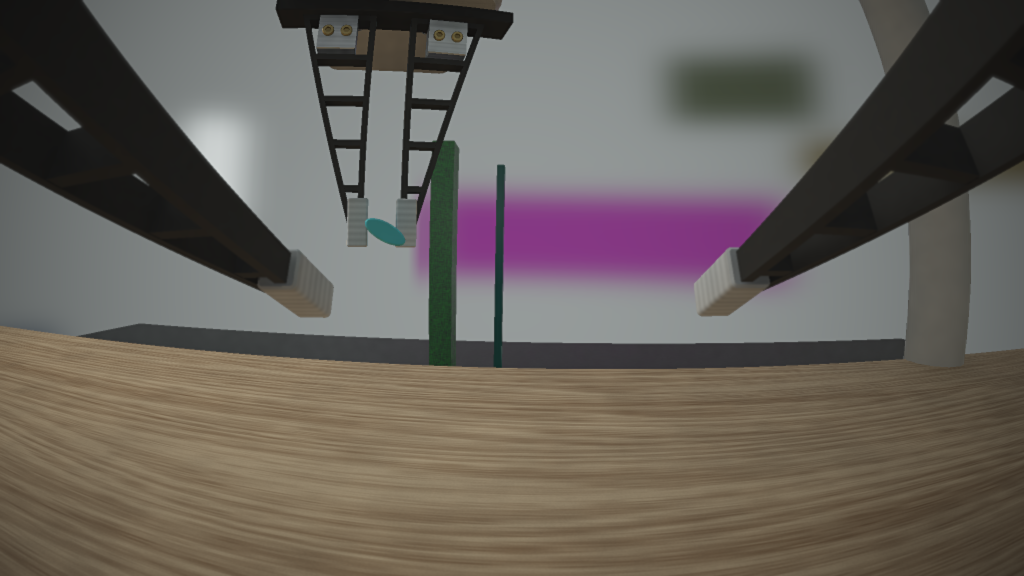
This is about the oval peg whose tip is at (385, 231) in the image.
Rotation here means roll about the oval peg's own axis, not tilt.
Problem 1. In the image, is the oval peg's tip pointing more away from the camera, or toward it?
Toward

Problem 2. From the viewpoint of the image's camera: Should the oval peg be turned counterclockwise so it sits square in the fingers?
Yes

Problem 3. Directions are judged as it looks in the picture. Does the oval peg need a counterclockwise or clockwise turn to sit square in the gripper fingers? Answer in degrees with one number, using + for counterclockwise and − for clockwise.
+28
